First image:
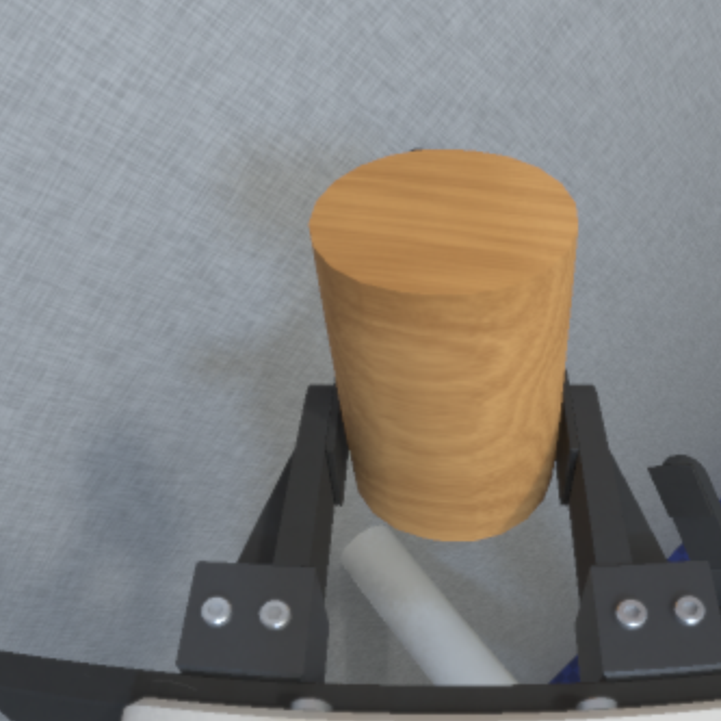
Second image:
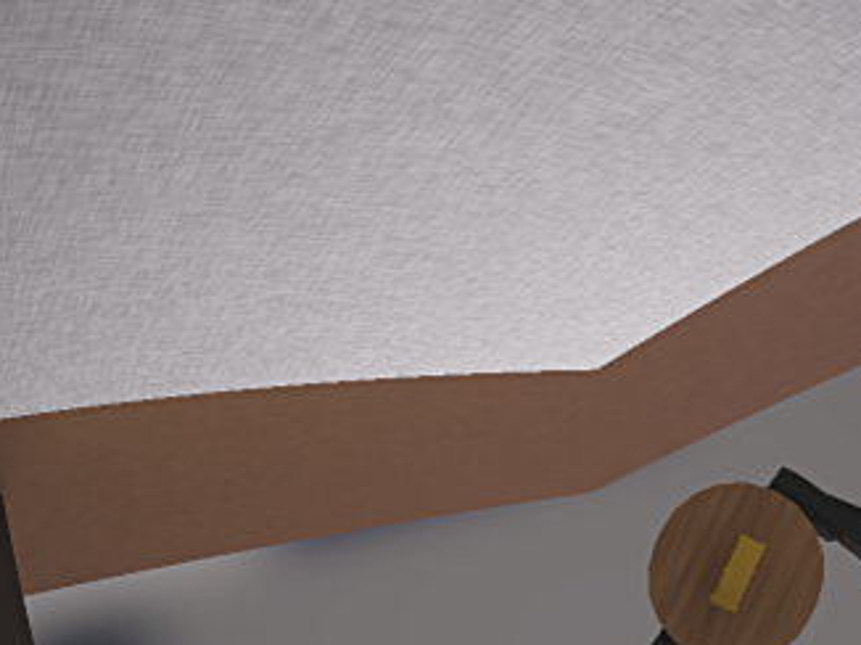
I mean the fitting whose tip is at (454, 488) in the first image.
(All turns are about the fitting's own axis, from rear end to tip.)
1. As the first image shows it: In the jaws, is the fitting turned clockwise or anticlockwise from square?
Clockwise
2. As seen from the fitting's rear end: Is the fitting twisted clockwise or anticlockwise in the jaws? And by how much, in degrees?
12 deg clockwise
